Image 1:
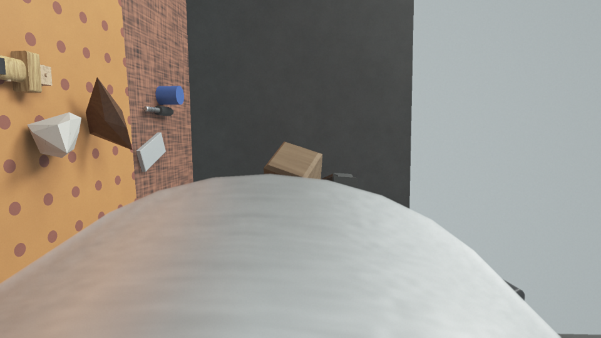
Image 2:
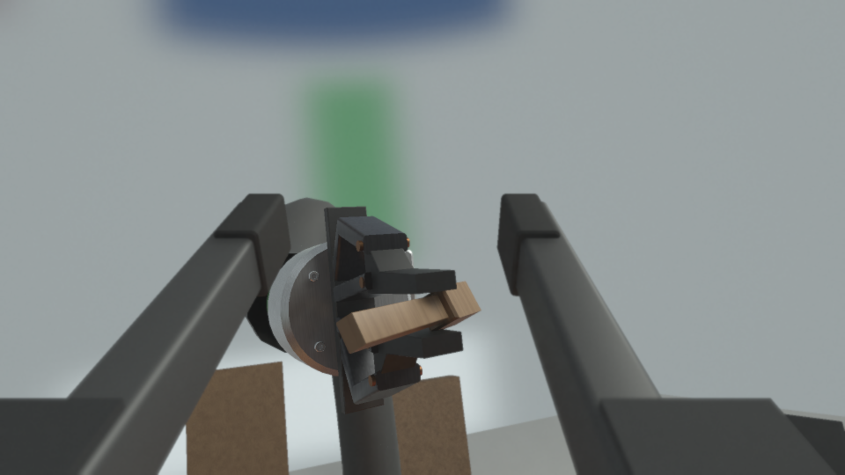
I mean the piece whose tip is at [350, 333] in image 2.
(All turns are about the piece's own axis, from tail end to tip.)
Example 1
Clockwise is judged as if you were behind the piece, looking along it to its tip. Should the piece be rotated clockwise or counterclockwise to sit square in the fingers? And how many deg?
counterclockwise, 24 degrees

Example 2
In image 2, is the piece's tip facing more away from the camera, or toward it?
toward

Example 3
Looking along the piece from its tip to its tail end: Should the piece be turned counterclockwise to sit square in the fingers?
no

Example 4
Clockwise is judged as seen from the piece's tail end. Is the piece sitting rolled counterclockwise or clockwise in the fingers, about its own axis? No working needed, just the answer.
clockwise
